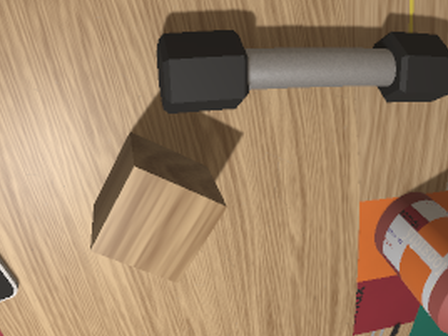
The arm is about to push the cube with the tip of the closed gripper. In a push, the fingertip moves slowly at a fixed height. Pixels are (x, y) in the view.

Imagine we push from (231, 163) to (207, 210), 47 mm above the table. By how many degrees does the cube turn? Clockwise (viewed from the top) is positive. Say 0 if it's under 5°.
20
